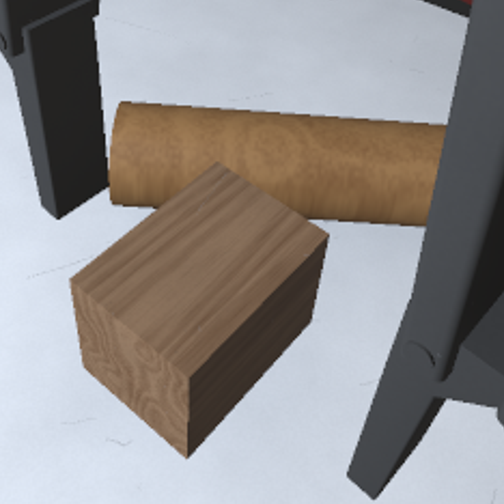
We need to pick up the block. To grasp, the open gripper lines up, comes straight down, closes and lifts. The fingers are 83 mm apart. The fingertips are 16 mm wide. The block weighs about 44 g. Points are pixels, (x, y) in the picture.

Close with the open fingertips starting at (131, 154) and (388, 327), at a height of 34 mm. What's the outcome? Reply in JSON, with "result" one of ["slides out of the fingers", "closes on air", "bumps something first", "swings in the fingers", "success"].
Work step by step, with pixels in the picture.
Way in: clear.
The fingers overlap it by 5 mm from their tips.
Width at the pads: 36 mm
Once gripped, the pads press on it head-on.
Weight: about 44 g
Center of mass: (202, 302), 16 mm horizontally from the middle of where it's gripped
The pads can hold that.
Answer: {"result": "success"}
